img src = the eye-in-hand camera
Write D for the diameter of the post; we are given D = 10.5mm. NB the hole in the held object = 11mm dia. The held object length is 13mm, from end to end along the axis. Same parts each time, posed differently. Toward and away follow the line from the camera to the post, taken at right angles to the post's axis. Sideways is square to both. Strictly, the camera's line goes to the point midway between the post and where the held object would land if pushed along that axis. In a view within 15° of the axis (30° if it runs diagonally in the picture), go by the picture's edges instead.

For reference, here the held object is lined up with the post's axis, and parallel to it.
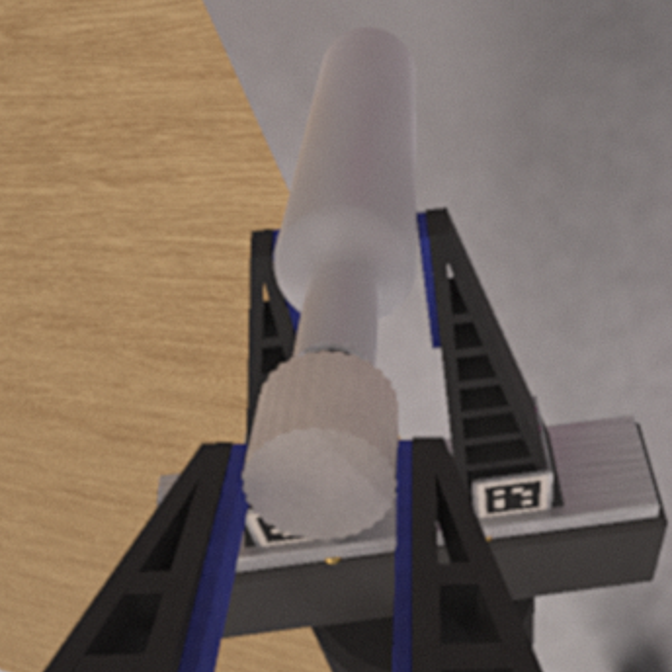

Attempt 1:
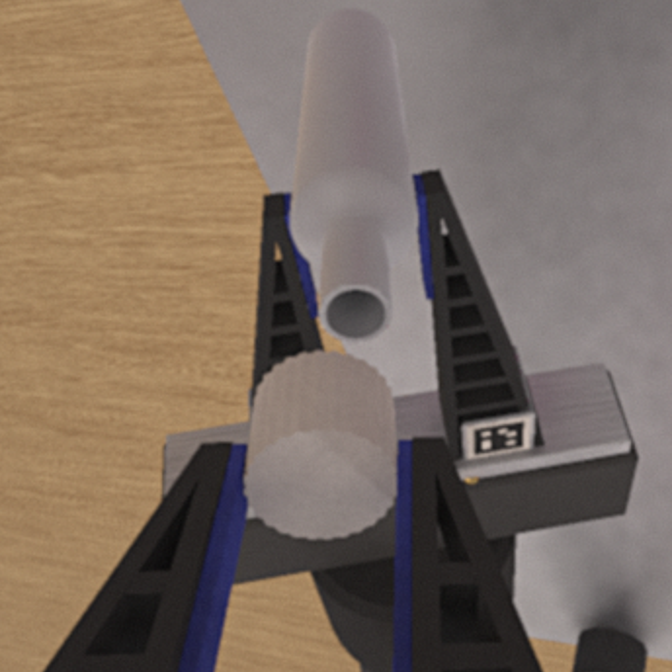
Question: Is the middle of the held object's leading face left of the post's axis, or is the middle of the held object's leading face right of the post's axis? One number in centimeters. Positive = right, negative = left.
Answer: -0.40
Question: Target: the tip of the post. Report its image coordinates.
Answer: x=355, y=314

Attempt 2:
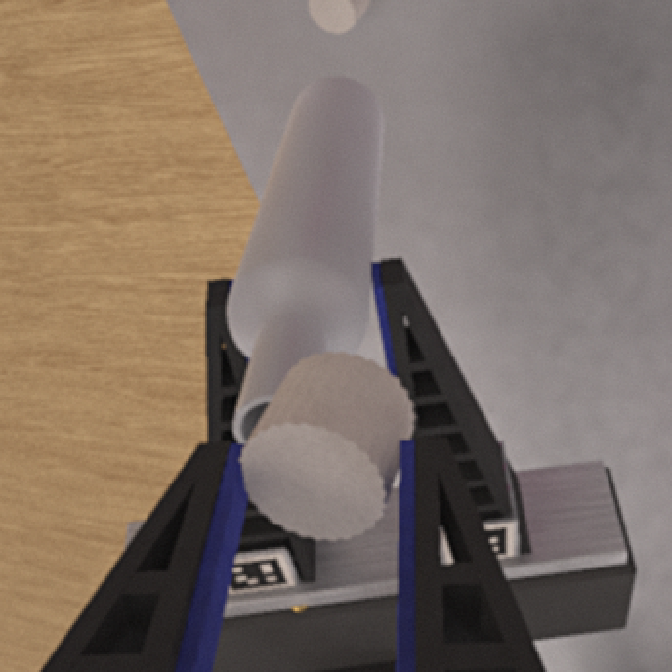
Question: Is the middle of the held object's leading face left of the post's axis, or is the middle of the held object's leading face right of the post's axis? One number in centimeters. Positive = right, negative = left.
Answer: 0.84
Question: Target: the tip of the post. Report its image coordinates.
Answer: x=275, y=429

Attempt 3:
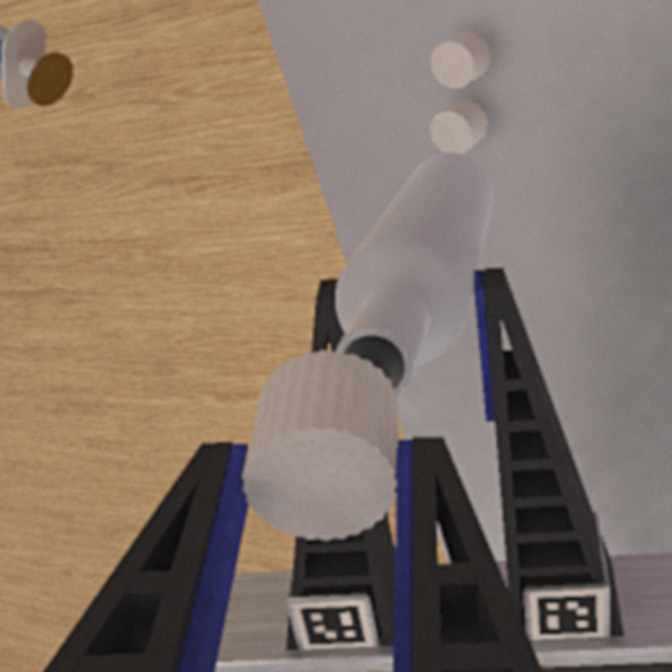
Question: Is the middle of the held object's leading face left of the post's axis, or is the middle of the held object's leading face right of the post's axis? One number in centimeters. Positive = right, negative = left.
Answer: -0.27
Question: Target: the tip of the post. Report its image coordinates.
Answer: x=372, y=365

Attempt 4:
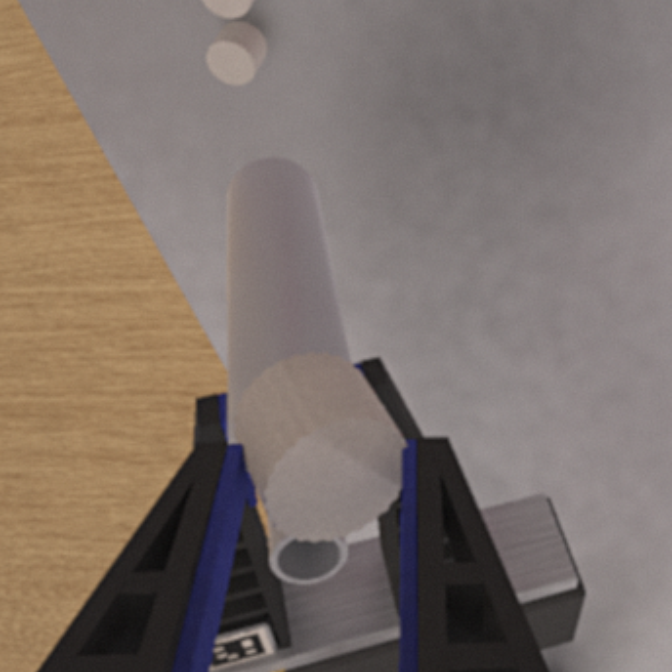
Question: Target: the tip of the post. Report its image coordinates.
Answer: x=309, y=557

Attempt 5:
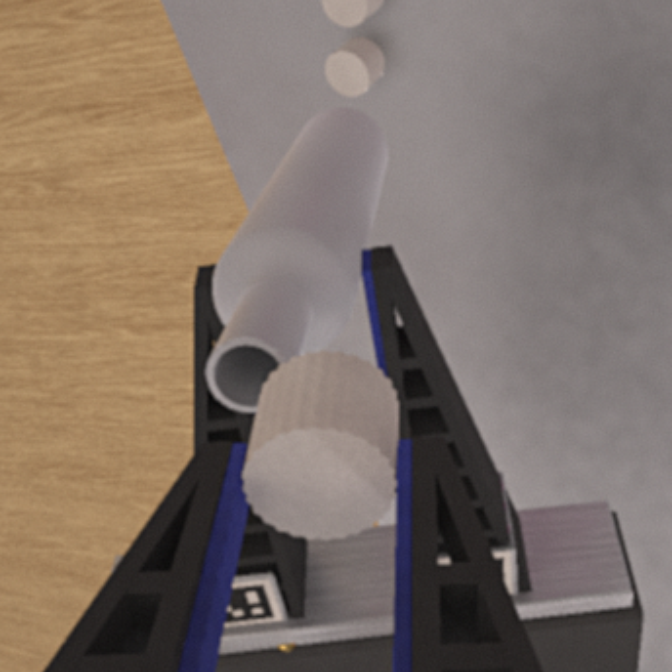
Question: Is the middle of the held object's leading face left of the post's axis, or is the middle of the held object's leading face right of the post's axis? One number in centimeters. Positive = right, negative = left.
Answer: 1.04
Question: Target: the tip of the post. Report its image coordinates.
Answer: x=248, y=376

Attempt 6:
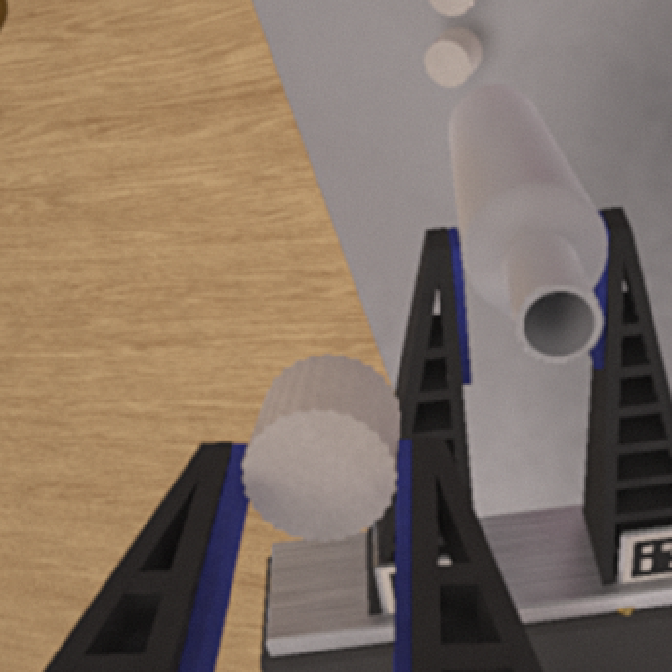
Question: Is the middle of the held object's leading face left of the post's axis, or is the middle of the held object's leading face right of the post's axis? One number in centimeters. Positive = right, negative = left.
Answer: -2.78
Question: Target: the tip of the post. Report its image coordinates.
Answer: x=559, y=324
